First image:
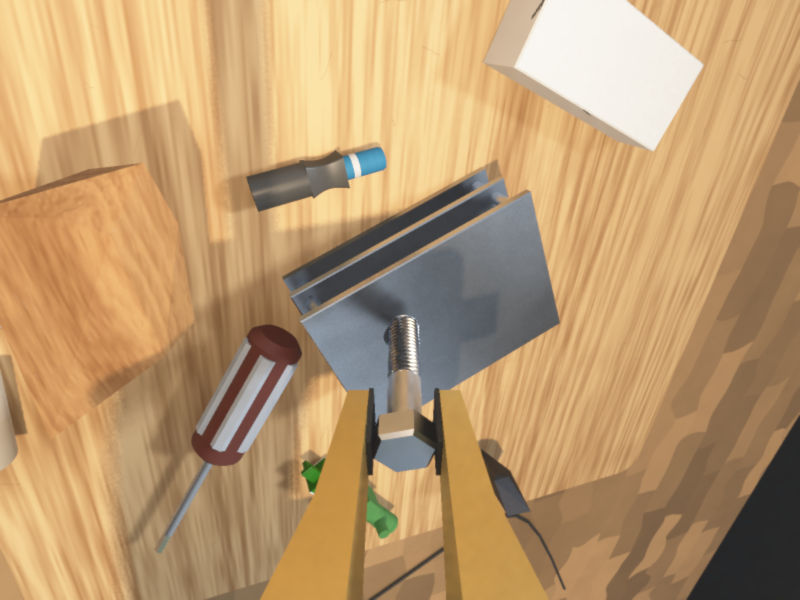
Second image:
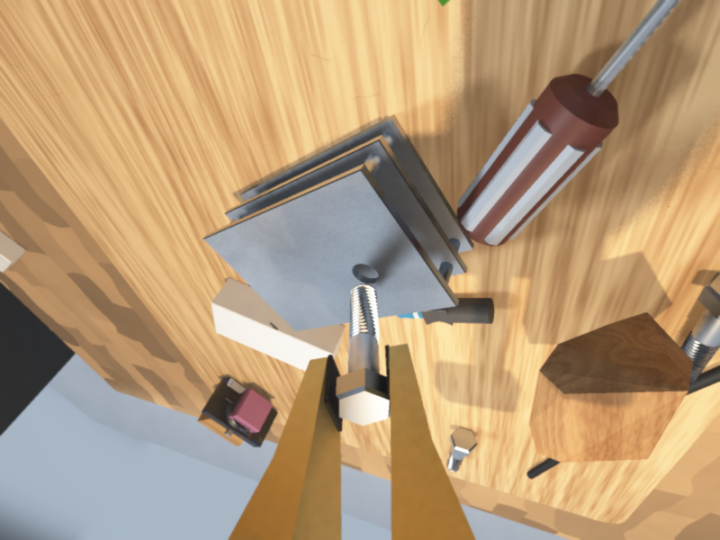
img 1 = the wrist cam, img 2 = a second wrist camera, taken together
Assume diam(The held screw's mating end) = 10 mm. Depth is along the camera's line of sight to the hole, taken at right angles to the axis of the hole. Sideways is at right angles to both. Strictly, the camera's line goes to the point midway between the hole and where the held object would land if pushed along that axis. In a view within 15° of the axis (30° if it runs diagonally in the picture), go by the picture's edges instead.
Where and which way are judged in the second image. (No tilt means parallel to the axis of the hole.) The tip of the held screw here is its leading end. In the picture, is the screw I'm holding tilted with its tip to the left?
Yes
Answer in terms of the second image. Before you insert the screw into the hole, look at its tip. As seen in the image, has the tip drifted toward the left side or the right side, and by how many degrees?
The left side, 15.3 degrees
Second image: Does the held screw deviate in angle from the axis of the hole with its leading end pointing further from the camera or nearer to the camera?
further
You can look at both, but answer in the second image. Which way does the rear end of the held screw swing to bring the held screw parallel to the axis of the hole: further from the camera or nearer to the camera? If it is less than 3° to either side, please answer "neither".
further
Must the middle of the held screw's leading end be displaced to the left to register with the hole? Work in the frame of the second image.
yes
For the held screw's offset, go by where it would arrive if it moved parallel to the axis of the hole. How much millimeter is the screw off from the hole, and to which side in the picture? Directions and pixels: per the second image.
2.4 mm to the right
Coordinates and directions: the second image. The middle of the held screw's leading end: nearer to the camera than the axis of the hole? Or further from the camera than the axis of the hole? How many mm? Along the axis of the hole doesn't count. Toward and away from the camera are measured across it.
further, 5.5 mm
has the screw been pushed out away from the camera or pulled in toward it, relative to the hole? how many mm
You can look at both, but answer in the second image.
pushed out away from the camera, 5.5 mm
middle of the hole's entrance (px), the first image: (397, 334)
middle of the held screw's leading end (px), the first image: (404, 325)
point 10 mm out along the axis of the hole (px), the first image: (408, 350)
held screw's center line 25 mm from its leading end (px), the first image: (404, 380)
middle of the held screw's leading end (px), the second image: (363, 293)
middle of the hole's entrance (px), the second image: (365, 274)
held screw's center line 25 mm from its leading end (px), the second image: (363, 342)
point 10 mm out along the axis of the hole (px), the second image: (355, 294)
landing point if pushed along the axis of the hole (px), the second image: (367, 285)
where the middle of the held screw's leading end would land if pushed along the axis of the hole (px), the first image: (399, 319)
